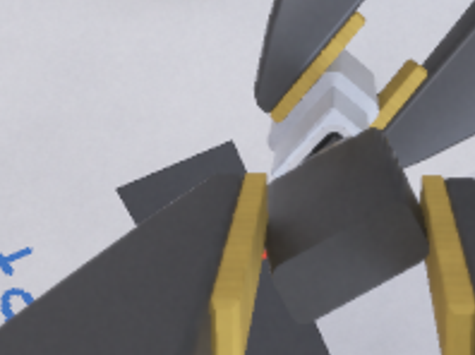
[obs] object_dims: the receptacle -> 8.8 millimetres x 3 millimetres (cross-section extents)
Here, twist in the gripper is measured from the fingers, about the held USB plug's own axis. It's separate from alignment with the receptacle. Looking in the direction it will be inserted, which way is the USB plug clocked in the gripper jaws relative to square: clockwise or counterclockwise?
Counterclockwise

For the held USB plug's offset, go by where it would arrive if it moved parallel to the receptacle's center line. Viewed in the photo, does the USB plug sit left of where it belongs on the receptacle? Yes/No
No

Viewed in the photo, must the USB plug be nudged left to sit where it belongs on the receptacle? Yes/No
Yes

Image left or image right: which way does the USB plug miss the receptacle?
Image right

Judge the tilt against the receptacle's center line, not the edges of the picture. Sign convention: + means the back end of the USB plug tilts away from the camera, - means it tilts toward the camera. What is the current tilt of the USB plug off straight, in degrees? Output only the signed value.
-8

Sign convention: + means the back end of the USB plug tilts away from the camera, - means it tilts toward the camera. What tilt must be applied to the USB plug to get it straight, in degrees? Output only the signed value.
+8

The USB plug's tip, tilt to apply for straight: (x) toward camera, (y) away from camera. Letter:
x

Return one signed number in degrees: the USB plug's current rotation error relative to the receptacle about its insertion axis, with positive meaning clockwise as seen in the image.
21

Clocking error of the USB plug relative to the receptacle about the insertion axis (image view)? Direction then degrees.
CW 21 deg

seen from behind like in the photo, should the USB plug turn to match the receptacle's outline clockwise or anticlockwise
anticlockwise

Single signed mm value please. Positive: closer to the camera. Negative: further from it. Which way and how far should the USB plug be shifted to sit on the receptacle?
-3

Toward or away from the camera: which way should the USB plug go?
Away from the camera

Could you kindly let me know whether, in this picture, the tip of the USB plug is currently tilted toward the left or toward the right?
The tip is tilted toward the left.

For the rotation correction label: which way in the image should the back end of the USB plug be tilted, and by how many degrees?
Left, 5°

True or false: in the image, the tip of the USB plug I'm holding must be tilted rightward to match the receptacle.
True
